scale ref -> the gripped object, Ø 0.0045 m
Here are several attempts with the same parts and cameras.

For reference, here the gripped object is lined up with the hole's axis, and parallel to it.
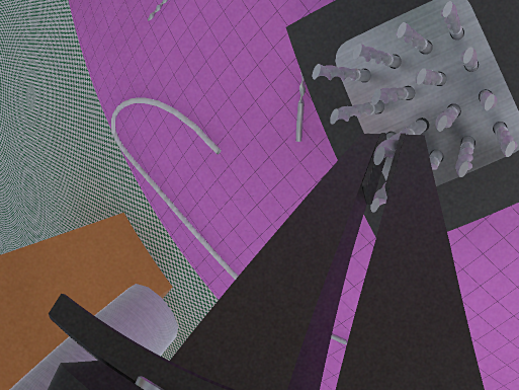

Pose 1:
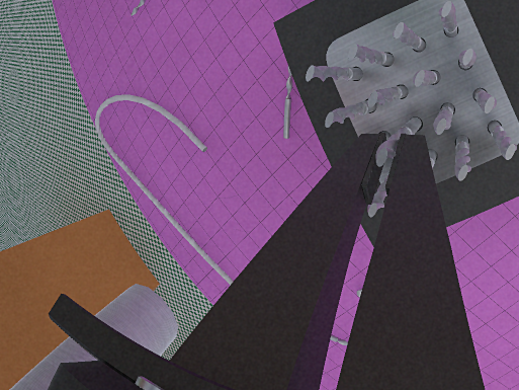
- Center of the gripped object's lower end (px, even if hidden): (415, 123)

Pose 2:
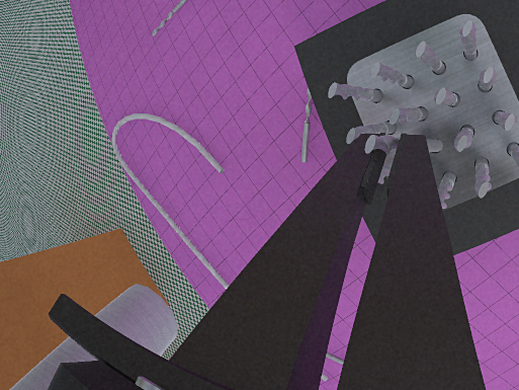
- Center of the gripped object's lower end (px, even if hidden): (437, 145)

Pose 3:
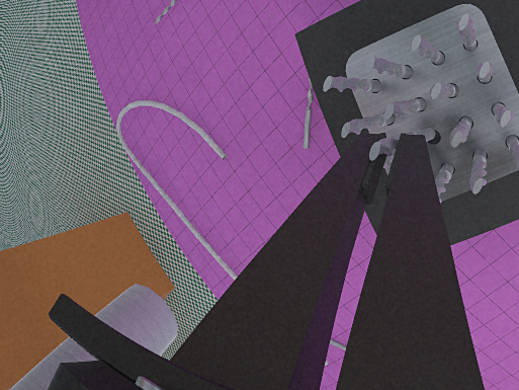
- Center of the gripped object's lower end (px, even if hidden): (429, 133)
